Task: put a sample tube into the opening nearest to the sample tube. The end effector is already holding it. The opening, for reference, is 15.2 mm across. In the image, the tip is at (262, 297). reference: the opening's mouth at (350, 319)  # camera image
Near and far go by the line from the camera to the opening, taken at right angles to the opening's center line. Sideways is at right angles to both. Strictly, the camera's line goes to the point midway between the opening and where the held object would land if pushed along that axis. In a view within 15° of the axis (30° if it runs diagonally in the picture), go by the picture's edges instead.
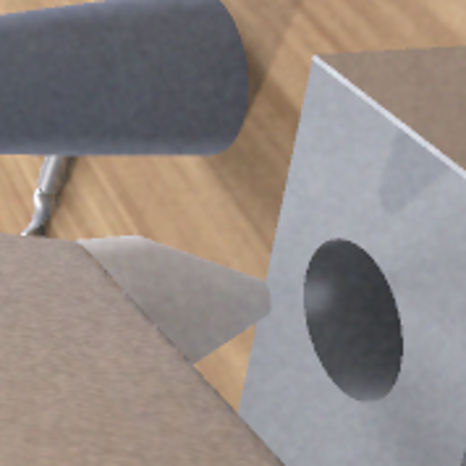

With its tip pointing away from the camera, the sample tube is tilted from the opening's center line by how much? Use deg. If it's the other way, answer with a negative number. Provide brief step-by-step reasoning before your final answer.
Tip at (262, 297)
10 mm back along its center line: (168, 307)
If it were straight, that would be at (172, 308)
The difference has a component of 4.4 px away from the camera
At about 5.05 px/mm, that's 4.4 / 5.05 = 0.9 mm
Its rear end leans asin(0.9 / 10) = 5° that way, so its tip points towards the camera
Final answer: -5
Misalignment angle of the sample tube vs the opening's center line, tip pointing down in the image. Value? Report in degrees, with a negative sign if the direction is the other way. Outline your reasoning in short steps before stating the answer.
Tip at (262, 297)
10 mm back along its center line: (168, 307)
If it were straight, that would be at (172, 308)
The difference has a component of 1.4 px up in the image
At about 11.09 px/mm, that's 1.4 / 11.09 = 0.1 mm
Its rear end leans asin(0.1 / 10) = 1° that way, so its tip points down in the image
Final answer: 1
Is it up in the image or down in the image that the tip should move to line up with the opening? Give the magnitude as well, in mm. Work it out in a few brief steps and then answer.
Tip at (262, 297), opening at (350, 319)
Gap along the axis ≈ 7.6 mm
Pushed straight in, it lands at (328, 289)
Its miss has a component of 32.6 px up in the image
Scale that way ≈ 10.87 px/mm
Offset = 32.6 / 10.87 = 3.0 mm
Final answer: Down, 3.0 mm
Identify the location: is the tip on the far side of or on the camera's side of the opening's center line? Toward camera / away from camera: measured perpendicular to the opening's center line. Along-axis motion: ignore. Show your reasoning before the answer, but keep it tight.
Tip at (262, 297), opening at (350, 319)
Gap along the axis ≈ 7.6 mm
Pushed straight in, it lands at (328, 289)
Its miss has a component of 15.4 px away from the camera
Scale that way ≈ 5.99 px/mm
Offset = 15.4 / 5.99 = 2.6 mm
Final answer: Far side
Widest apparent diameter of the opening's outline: 167 px
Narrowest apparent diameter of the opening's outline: 92 px
